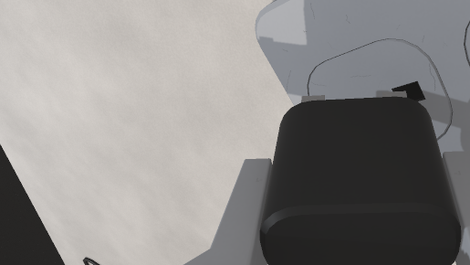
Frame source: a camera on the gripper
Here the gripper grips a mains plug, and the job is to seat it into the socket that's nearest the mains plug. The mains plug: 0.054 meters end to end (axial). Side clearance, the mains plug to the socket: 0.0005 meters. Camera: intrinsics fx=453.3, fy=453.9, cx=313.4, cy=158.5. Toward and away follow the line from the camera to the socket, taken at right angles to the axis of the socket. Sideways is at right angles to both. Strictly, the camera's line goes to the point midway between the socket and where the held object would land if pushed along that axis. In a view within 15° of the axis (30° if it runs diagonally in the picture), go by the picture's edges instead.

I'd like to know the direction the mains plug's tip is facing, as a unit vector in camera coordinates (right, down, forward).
[0.05, -0.62, 0.78]
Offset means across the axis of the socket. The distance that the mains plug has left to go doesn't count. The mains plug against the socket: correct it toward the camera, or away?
away
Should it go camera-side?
No.
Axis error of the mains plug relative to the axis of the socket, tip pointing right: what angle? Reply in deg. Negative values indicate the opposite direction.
-20
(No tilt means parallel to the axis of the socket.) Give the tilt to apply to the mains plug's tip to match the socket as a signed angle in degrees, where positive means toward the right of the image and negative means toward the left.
+20°
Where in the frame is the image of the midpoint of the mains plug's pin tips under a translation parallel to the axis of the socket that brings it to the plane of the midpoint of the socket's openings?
[364, 85]
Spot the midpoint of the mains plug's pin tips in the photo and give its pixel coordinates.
[353, 99]
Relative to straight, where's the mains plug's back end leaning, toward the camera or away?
It's leaning toward the camera.
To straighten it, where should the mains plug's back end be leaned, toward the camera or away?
It should be leaned away from the camera.
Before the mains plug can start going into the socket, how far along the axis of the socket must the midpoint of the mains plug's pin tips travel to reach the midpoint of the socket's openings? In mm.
8.1 mm
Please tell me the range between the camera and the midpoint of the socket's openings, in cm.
13.5 cm
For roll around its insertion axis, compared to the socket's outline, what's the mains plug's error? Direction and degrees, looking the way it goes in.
Clockwise 27°
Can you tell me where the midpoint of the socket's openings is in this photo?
[375, 103]
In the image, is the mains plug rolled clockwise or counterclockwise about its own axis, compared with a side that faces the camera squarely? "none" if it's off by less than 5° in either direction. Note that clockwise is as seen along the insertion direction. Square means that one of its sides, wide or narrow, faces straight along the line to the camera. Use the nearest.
none
